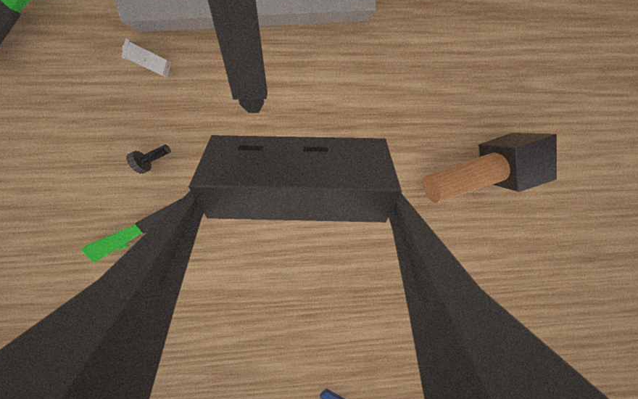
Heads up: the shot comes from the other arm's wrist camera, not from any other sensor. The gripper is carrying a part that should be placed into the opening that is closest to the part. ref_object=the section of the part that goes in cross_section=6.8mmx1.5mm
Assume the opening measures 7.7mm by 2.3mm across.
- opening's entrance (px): (250, 148)
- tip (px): (253, 112)
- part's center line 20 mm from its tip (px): (238, 31)
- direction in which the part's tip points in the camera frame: [0.00, 0.62, 0.79]
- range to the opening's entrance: 7.6 cm
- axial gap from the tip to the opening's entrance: 0.93 cm
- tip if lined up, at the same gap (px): (244, 121)
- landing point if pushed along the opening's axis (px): (258, 138)

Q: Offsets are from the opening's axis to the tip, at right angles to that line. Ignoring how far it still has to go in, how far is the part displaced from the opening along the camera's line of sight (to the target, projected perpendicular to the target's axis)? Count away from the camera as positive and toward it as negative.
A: +4.0 mm

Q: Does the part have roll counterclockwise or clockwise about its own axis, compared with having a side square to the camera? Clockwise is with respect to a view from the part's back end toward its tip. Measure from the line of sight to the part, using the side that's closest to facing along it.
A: clockwise

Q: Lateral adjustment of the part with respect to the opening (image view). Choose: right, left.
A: Left

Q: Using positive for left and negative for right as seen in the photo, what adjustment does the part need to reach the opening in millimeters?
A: +3.1 mm
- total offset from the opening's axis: 0.51 cm
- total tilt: 0.2°
